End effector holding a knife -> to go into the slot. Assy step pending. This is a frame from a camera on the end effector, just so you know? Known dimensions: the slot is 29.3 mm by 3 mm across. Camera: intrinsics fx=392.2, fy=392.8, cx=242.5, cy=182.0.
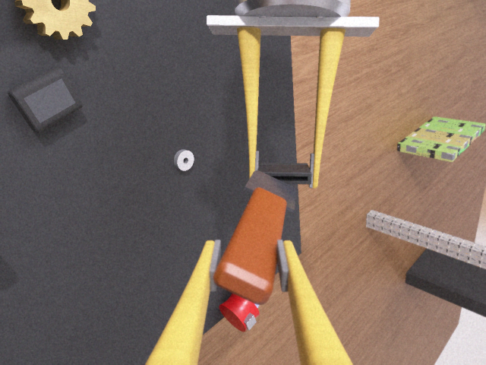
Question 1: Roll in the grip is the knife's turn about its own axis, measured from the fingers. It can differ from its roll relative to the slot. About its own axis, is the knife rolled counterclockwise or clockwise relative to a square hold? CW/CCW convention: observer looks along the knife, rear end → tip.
clockwise

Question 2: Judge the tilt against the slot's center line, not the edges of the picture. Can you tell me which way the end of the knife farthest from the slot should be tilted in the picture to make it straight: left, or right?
Right

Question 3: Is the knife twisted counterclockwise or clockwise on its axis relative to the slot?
clockwise

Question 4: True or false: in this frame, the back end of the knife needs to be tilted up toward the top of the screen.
True

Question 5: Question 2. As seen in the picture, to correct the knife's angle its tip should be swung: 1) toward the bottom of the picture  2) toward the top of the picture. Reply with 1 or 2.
1

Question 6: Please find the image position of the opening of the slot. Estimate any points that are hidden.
[284, 178]

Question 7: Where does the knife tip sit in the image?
[275, 179]

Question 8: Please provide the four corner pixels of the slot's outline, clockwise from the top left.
[260, 175], [308, 176], [307, 181], [260, 180]

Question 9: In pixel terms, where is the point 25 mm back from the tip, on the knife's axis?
[272, 190]

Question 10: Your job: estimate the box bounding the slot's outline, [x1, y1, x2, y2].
[260, 175, 308, 181]

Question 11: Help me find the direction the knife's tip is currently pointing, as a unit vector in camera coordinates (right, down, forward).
[0.16, -0.25, 0.96]

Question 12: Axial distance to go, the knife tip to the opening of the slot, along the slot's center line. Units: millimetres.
Can't tell exactly when looking along the axis: roughly 0 to 21 mm. A look from the side would settle it.

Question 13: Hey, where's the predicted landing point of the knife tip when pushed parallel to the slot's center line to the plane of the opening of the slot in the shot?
[275, 178]

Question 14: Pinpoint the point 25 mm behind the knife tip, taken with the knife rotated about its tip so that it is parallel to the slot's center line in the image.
[275, 188]
